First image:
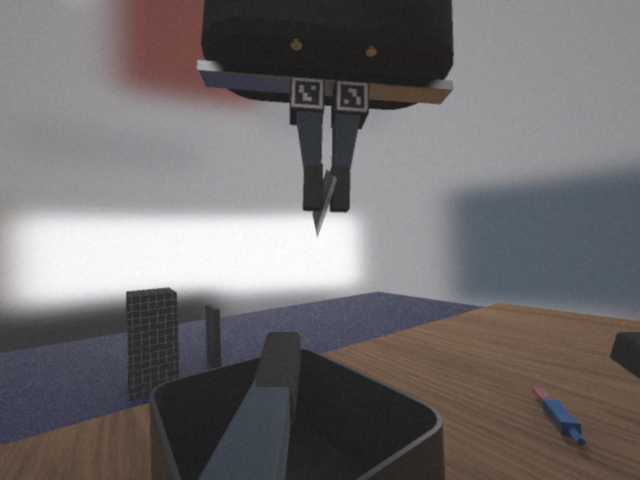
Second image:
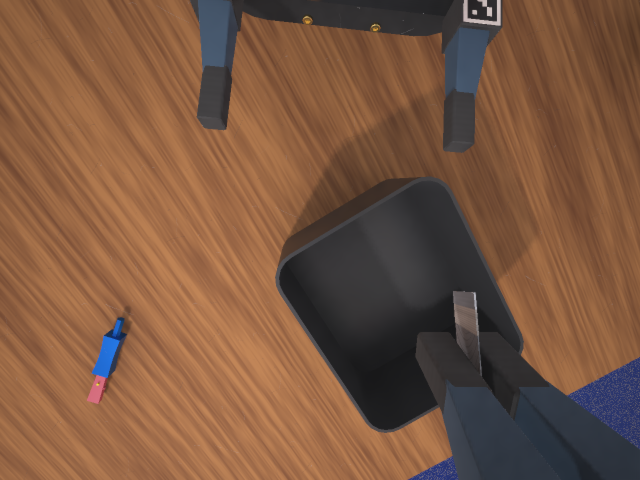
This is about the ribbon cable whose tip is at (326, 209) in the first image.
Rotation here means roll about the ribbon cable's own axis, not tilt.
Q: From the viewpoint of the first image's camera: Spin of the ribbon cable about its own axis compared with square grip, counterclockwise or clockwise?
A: Clockwise
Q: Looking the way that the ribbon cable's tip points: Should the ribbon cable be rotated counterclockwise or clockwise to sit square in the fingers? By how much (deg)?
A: Clockwise, 15°
